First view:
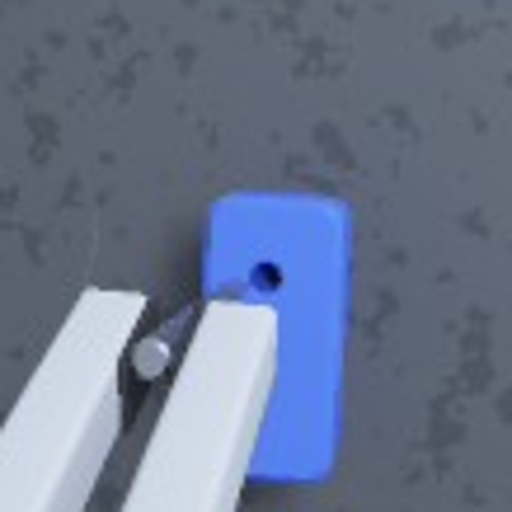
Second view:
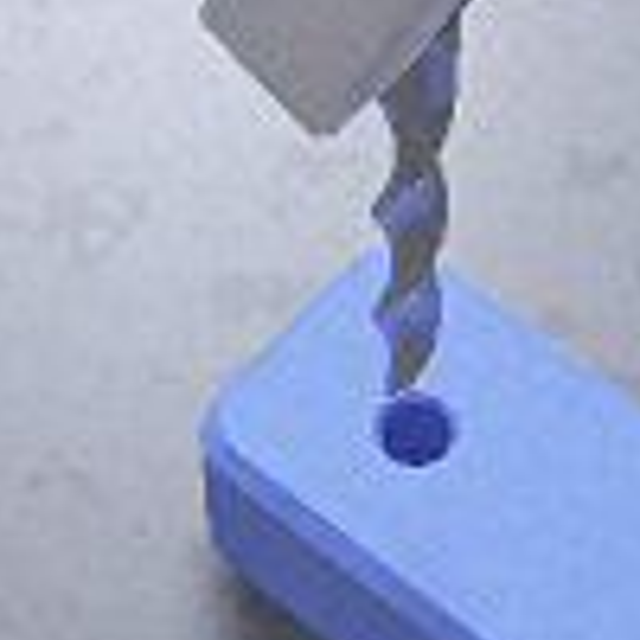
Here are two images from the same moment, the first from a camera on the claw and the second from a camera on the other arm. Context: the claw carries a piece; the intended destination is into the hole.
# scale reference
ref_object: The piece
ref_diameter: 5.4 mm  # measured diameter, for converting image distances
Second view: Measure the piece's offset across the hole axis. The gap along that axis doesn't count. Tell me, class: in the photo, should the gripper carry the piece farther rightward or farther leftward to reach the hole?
It should carry it farther rightward.

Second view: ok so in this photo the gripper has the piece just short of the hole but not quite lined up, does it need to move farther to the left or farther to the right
farther to the right

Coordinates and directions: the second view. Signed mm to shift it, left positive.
-1.3 mm

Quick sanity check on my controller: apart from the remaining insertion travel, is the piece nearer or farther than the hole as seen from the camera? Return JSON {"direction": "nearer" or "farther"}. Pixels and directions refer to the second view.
{"direction": "nearer"}

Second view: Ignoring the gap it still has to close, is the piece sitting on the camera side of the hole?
Yes
